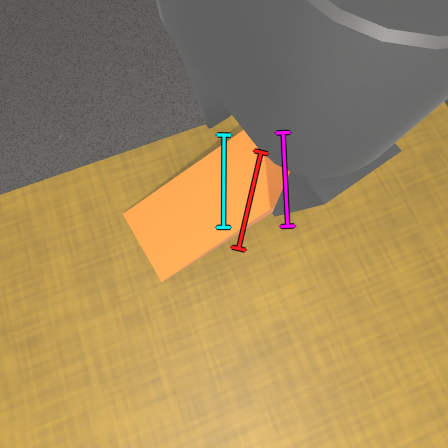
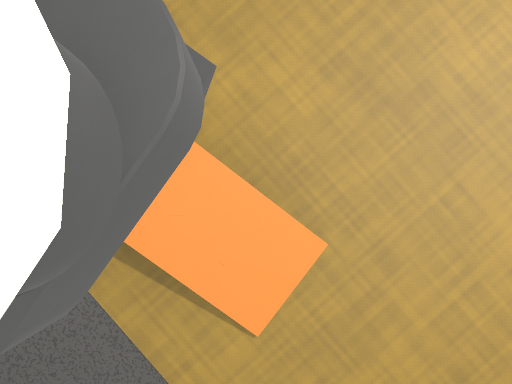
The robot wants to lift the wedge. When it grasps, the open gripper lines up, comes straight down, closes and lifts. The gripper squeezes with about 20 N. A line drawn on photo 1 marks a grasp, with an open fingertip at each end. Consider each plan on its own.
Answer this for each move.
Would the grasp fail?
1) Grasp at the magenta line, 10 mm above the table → Yes.
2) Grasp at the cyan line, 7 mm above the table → Yes.
